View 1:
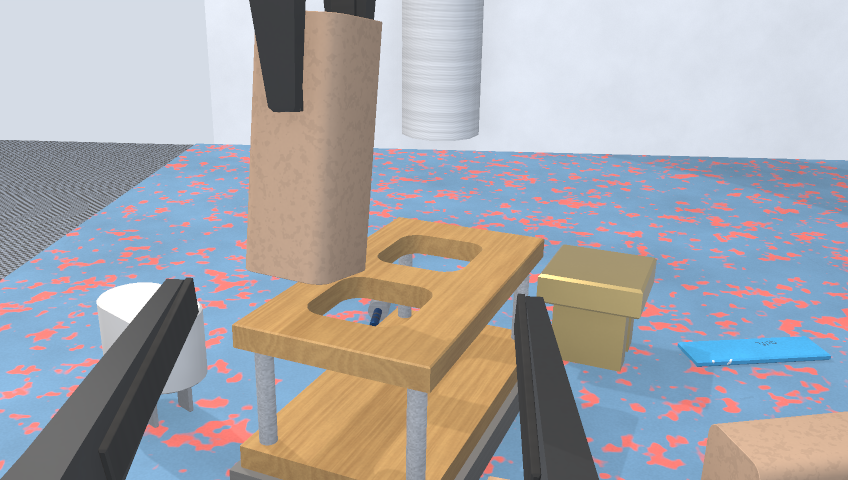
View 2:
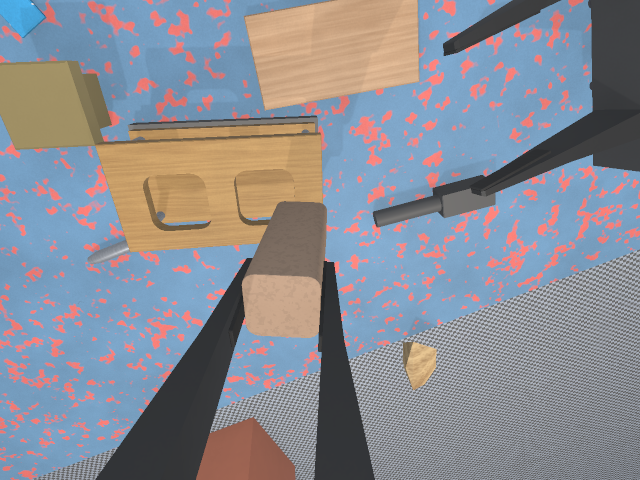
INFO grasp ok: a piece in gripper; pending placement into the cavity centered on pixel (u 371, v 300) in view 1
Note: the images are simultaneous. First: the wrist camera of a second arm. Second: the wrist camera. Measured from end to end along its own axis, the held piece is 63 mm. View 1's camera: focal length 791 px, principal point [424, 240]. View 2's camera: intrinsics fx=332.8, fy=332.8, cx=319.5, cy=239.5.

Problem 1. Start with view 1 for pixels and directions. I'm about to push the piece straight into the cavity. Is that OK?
No. Swing the piece's back end 4° to the left and 7° nearer to the camera, pivoting on its tip. Twist it 3° anticlockwise, as seen from its back end. Move the piece 16.8 mm to the right and 9.8 mm further from the camera. Then push it straight in.
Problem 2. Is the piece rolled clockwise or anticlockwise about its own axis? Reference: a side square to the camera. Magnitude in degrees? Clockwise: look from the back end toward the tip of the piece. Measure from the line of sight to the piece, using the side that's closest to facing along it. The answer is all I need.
clockwise, 33°
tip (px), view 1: [306, 268]
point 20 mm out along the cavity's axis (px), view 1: [371, 231]
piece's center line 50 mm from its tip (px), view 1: [317, 69]
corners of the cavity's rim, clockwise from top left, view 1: [297, 310], [349, 274], [439, 290], [396, 330]
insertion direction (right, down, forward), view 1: [-0.02, 0.94, 0.33]
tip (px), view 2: [301, 225]
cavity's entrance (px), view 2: [265, 198]
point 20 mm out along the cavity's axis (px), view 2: [263, 213]
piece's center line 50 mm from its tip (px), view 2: [287, 284]
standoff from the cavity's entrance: 13.4 mm
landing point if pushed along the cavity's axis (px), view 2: [300, 214]
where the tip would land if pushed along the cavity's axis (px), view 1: [308, 316]
